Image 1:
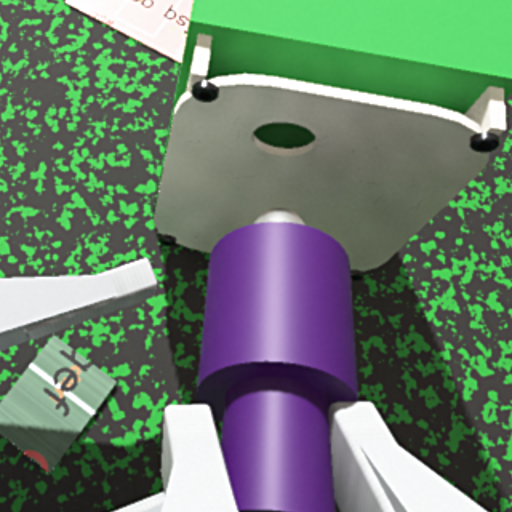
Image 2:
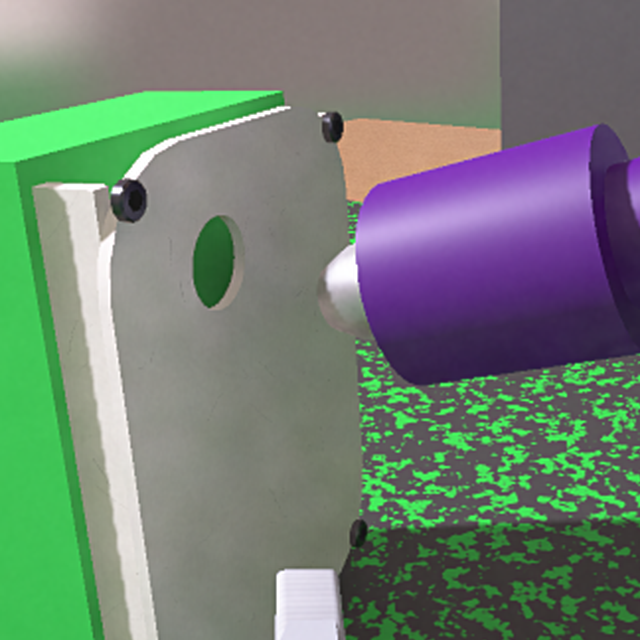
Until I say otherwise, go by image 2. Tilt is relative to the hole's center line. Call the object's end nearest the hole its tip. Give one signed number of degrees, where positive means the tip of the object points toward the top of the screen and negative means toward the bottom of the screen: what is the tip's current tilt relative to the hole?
-15

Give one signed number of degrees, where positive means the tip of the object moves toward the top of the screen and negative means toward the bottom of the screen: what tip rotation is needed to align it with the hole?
15

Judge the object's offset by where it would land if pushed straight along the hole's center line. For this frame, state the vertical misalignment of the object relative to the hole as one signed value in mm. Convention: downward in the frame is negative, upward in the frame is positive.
-3.7 mm

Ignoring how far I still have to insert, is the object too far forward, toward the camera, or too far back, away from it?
It's too far back.

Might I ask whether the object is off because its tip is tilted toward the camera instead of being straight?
No

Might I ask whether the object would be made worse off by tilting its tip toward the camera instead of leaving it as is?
No
